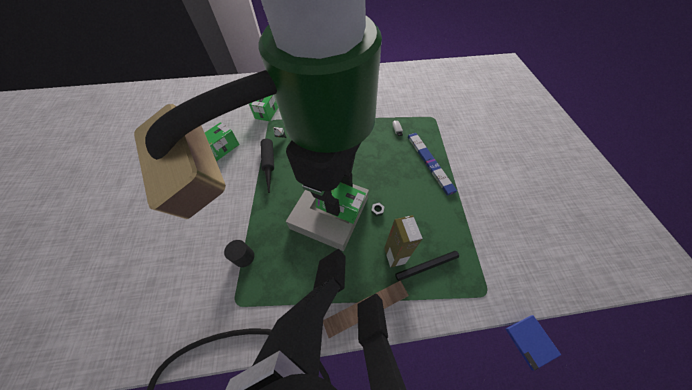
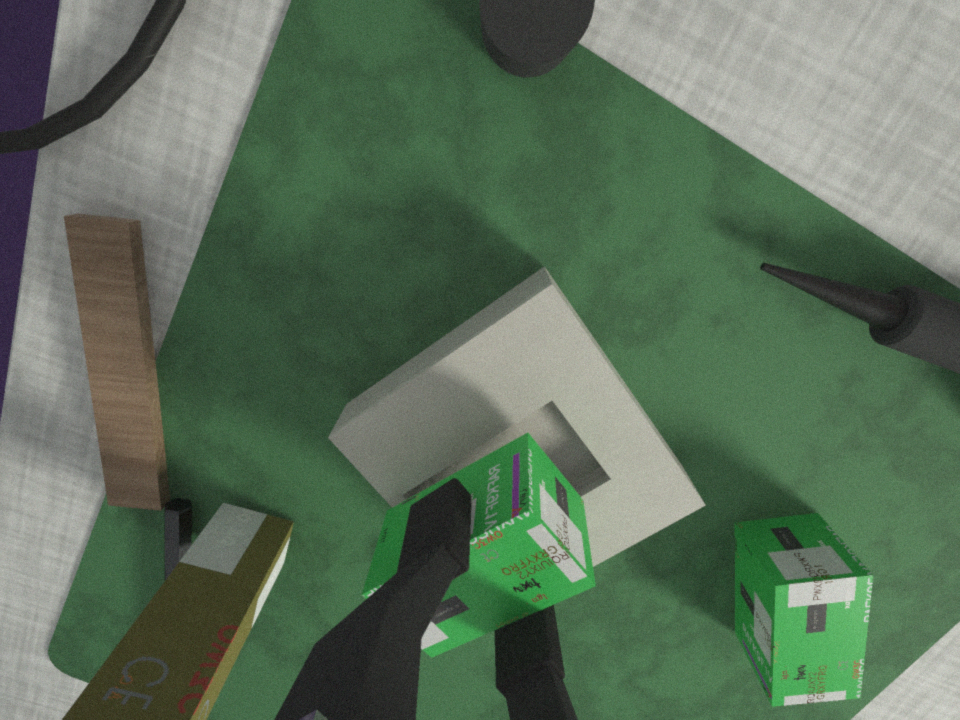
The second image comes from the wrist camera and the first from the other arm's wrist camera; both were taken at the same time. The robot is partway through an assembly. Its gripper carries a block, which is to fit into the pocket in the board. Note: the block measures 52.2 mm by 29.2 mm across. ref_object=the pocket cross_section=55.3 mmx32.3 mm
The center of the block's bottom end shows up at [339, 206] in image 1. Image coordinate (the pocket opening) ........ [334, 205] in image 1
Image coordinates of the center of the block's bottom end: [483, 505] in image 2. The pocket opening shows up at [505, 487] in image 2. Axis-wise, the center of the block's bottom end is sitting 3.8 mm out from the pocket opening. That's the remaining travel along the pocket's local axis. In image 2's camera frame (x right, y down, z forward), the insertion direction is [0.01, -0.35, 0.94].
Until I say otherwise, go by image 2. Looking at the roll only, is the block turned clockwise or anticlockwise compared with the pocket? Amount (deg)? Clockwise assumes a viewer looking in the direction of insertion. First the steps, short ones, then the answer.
Across its leading end, its midline runs from [416, 540] to [556, 467]
Matched to the pocket, that would run from [416, 540] to [556, 467]
So it's rolled about 0°
Answer: 0°

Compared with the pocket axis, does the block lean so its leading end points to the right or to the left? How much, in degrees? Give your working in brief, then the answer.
Leading end at [483, 505]
30 mm back along its center line: [476, 586]
If it were straight, that would be at [481, 576]
The difference has a component of 5.7 px to the left
At about 3.94 px/mm, that's 5.7 / 3.94 = 1.4 mm
Its rear end leans asin(1.4 / 30) = 3° that way, so its leading end points to the right
Answer: Right, 3°

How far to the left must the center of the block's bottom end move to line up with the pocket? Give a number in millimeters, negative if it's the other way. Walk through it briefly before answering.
Leading end at [483, 505], pocket at [505, 487]
Gap along the axis ≈ 3.8 mm
Pushed straight in, it lands at [483, 498]
Its miss has a component of 22.4 px to the left
Scale that way ≈ 3.26 px/mm
Offset = 22.4 / 3.26 = 6.9 mm
Answer: -6.9

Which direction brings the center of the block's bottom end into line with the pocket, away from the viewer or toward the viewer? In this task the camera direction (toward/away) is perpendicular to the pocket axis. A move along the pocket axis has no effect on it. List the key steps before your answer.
Image 2: leading end at [483, 505], pocket at [505, 487]
Image 1: leading end at [339, 206], pocket at [334, 205]
Let g be the gap along the axis, d the offset away from image 2's camera, and s the offset to the right in image 2
s ≈ -6.9 mm
In image 2 it looks 5.1 mm out along the axis: 0.55 g + 0.83 d + 0.03 s = 5.1
In image 1 it looks 6.4 mm across the axis (right is positive): 0.91 d - 0.42 s = 6.4
Solving: g = 3.8 mm, d = 3.8 mm
Answer: Toward

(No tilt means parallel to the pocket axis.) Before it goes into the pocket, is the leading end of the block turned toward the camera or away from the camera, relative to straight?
toward

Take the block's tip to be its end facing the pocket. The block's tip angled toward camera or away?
toward

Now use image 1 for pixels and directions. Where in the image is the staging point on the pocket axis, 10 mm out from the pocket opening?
[333, 201]

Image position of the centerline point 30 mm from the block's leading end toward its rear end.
[341, 194]

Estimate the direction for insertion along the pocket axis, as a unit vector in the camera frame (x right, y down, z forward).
[-0.01, 0.51, 0.86]

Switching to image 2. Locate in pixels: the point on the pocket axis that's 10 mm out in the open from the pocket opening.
[506, 506]

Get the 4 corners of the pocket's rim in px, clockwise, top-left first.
[402, 495], [552, 400], [611, 479], [464, 564]

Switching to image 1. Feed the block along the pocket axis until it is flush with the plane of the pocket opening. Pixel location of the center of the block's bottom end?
[339, 208]

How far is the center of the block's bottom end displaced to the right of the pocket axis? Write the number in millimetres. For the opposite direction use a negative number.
6.4
